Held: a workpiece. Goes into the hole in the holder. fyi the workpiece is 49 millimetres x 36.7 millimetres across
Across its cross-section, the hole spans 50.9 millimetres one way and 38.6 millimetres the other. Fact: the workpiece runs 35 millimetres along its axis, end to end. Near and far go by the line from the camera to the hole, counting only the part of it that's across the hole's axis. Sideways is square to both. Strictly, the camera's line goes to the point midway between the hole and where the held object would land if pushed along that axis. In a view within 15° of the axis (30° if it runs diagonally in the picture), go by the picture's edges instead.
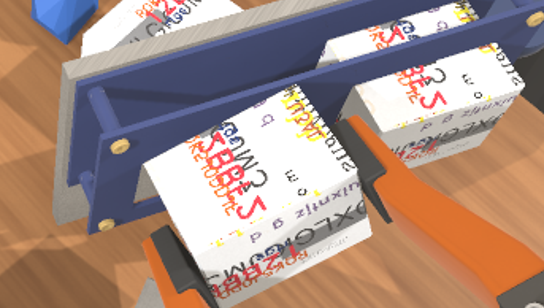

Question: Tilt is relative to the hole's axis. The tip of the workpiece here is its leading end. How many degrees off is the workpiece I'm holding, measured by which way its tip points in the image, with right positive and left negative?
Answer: -4°
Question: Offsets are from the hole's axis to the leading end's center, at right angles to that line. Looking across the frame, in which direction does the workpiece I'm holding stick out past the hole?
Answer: To the right.
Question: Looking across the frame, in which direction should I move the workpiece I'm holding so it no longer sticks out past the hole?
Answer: To the left.
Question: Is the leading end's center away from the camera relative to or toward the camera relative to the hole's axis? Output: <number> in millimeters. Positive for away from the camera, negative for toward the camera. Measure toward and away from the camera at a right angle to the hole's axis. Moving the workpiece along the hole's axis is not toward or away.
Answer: -7
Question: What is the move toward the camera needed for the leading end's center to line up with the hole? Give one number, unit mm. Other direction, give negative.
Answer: -7
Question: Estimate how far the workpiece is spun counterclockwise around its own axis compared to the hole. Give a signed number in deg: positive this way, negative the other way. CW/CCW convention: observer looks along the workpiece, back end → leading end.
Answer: 18
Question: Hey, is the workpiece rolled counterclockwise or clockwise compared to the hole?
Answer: Counterclockwise
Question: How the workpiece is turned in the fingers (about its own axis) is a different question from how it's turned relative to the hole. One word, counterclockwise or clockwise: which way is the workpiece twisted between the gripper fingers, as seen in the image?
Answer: clockwise
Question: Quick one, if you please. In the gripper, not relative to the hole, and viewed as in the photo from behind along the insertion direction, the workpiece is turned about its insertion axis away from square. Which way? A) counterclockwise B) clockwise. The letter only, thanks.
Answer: B
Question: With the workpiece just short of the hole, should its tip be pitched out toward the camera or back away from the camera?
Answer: Out toward the camera
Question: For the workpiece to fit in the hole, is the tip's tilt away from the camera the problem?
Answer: Yes
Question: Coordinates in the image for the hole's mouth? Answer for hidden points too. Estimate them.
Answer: x=214, y=157
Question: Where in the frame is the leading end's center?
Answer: x=231, y=156
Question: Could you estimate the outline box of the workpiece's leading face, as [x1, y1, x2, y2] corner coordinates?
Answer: [145, 84, 311, 221]
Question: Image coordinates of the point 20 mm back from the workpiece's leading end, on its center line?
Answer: x=262, y=205
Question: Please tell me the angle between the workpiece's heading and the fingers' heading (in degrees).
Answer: 10
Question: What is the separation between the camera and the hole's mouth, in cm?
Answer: 33.6 cm
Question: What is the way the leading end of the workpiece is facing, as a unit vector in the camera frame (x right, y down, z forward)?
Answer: [-0.31, -0.70, 0.65]
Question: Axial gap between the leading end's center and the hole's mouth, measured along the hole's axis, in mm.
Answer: 5 mm
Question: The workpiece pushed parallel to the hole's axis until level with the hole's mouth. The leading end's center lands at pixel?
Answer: x=224, y=142
